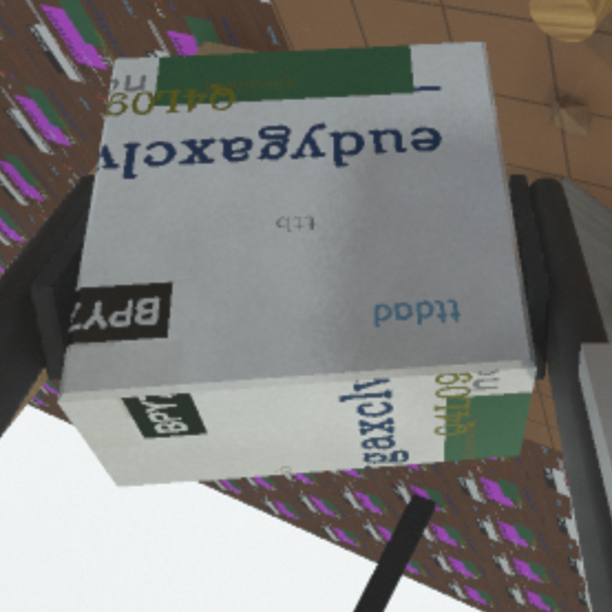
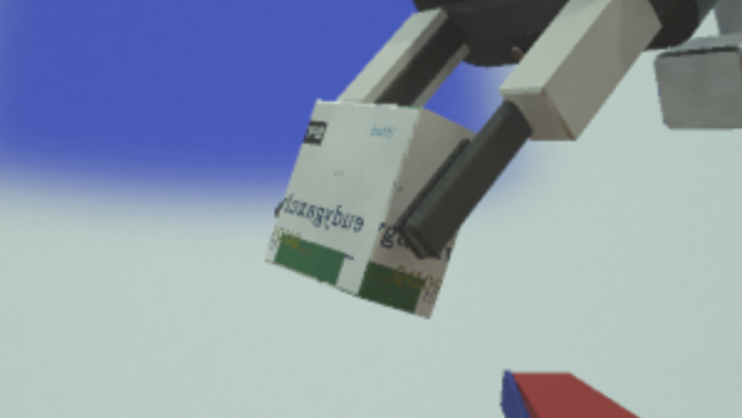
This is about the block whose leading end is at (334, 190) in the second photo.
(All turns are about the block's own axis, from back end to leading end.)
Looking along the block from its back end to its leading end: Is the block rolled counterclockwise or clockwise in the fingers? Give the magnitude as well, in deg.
4.6° counterclockwise
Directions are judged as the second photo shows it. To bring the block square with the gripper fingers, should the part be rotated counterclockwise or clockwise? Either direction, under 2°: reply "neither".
Counterclockwise
